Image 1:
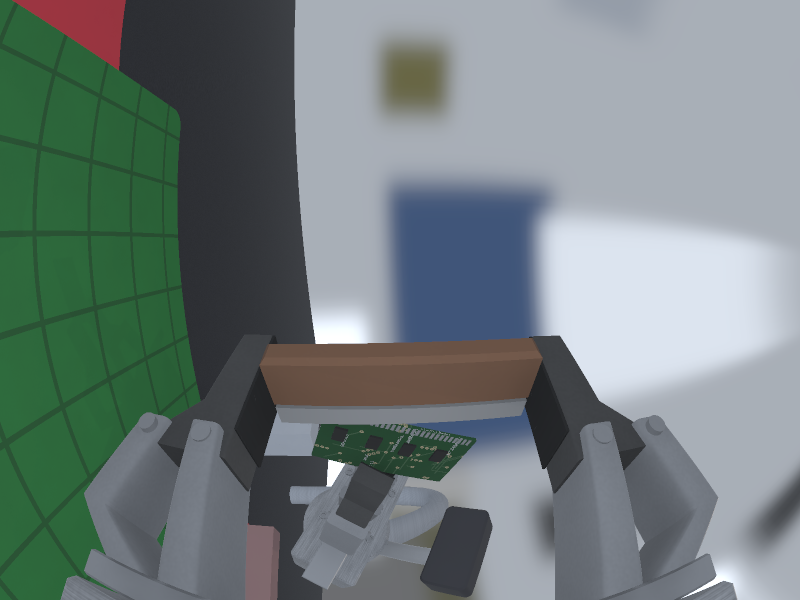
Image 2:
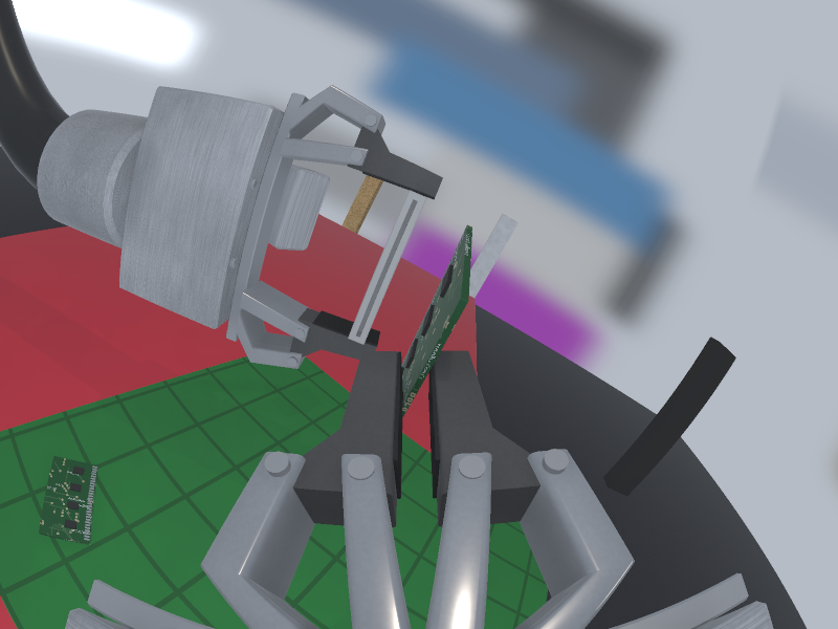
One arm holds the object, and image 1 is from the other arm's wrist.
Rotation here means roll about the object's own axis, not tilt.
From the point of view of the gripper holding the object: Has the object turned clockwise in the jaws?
Yes
